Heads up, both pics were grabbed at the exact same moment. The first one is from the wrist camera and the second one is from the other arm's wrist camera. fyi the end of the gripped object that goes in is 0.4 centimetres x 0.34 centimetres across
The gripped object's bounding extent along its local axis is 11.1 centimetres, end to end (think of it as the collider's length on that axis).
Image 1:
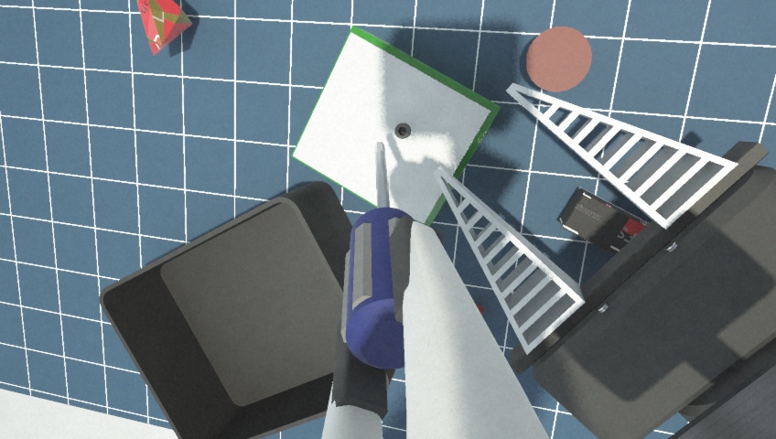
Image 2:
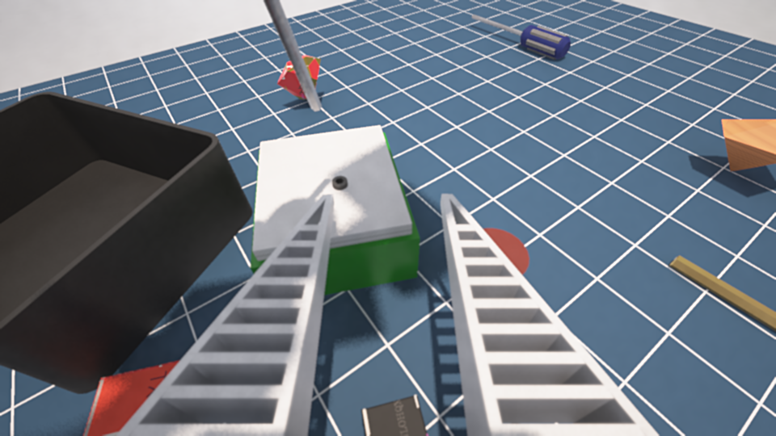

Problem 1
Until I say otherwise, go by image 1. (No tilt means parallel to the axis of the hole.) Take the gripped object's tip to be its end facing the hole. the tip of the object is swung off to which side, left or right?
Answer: left
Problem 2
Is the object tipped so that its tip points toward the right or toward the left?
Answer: Its tip points toward the left.
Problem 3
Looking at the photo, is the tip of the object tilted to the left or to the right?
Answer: To the left.
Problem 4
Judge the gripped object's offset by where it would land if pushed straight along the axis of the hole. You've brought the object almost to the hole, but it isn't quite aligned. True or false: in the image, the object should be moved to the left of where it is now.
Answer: False
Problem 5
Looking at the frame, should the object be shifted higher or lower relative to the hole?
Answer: Higher
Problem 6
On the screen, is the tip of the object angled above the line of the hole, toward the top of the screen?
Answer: Yes
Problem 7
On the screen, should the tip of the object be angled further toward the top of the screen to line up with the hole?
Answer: No
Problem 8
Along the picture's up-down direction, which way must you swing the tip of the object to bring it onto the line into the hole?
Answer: Downward
